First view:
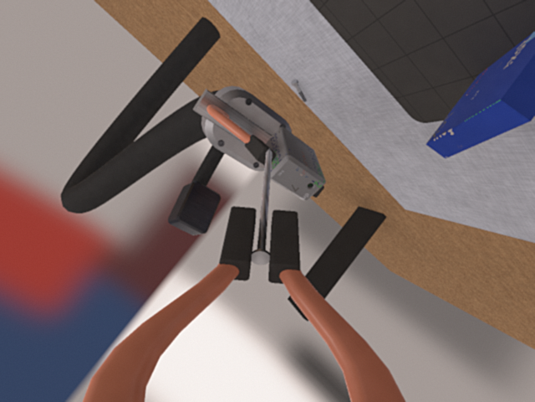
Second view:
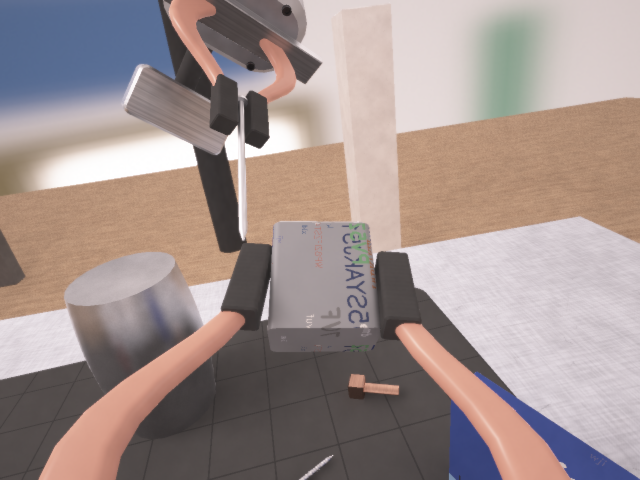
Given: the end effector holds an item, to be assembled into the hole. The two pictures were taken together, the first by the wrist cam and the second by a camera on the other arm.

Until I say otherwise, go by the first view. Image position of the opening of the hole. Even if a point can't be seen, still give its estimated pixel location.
(310, 186)
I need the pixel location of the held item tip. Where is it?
(269, 149)
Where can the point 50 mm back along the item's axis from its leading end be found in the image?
(263, 218)
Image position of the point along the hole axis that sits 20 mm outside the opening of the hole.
(318, 210)
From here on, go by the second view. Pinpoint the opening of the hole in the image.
(344, 238)
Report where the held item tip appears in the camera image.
(243, 240)
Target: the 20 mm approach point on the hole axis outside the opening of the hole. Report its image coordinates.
(341, 190)
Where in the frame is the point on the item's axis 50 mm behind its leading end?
(241, 132)
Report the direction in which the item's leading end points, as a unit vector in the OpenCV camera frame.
[0.12, 0.85, -0.52]
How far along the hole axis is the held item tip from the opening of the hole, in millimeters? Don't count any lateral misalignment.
2.1 mm
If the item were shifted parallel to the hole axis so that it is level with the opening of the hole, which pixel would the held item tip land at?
(242, 246)
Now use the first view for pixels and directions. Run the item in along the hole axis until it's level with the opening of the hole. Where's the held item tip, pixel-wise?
(269, 147)
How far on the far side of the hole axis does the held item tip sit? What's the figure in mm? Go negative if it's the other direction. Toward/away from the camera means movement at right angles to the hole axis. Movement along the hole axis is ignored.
-28.6
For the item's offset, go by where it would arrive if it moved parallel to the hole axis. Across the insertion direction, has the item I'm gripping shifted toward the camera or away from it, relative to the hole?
It has shifted toward the camera.
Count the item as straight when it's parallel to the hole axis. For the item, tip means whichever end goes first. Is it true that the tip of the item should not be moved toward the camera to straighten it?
No
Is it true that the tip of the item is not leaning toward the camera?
Yes
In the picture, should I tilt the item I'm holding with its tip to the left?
Yes
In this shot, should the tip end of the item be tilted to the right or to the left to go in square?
It should be tilted to the left.
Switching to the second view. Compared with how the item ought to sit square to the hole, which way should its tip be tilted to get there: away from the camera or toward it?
Toward it
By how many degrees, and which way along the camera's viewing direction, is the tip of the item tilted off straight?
3° away from the camera
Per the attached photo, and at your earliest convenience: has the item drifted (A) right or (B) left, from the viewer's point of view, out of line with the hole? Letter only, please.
B
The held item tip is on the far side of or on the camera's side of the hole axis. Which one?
far side
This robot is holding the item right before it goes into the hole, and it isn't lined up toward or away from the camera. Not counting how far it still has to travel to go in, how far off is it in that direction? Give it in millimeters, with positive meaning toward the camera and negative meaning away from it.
-5.4 mm
